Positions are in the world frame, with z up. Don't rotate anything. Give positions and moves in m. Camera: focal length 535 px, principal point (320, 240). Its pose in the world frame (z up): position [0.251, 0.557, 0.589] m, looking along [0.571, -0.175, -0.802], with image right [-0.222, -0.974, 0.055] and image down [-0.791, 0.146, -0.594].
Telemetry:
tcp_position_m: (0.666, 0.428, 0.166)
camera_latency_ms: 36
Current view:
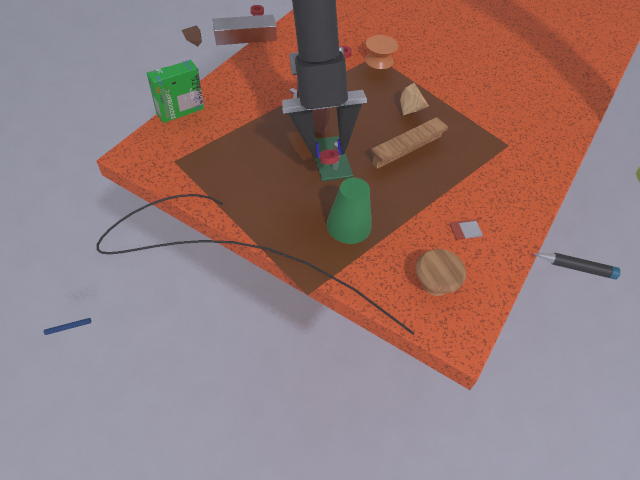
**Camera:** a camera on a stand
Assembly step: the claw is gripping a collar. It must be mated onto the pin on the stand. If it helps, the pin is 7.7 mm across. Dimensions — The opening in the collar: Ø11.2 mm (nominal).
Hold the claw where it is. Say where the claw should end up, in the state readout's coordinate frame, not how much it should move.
(0.666, 0.428, 0.166)
